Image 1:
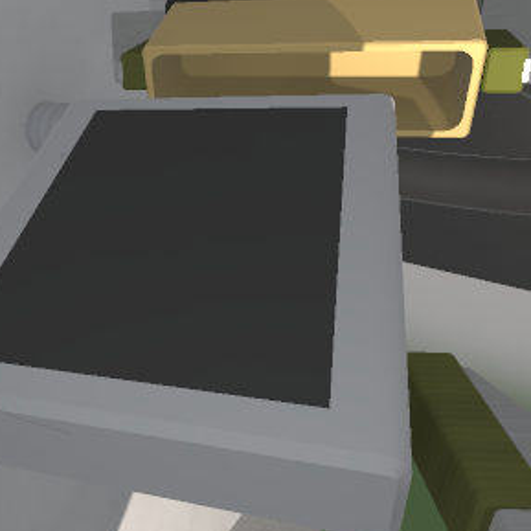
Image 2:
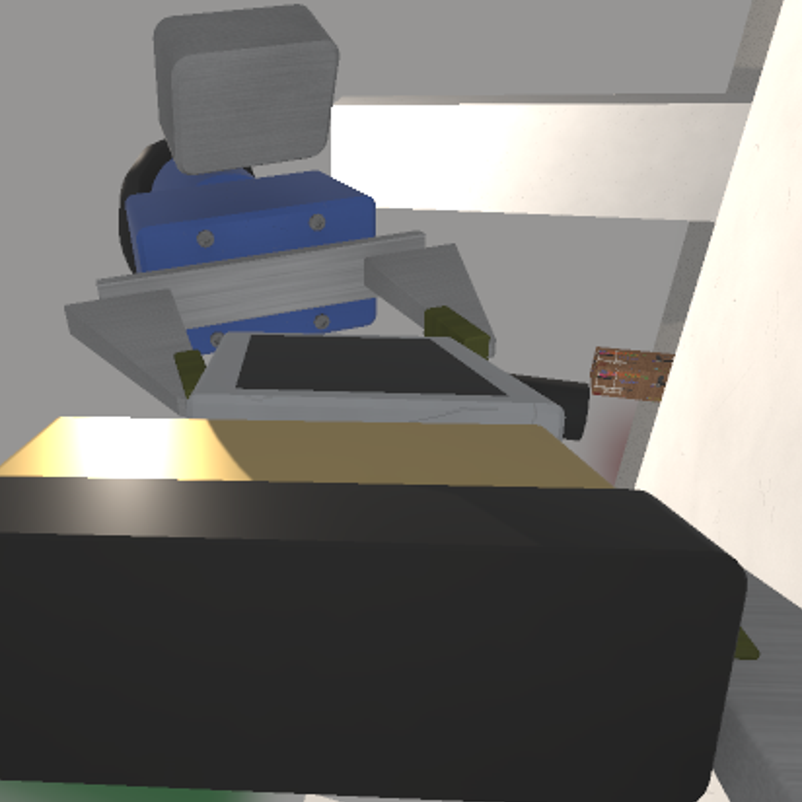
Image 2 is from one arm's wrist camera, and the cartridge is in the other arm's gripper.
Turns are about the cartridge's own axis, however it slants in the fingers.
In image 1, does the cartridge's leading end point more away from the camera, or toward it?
away
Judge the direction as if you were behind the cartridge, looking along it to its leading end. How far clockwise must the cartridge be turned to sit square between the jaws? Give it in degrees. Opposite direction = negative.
9.4
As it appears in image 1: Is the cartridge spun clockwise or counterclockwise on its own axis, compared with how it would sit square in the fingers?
counterclockwise
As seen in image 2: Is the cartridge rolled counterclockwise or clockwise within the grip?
clockwise
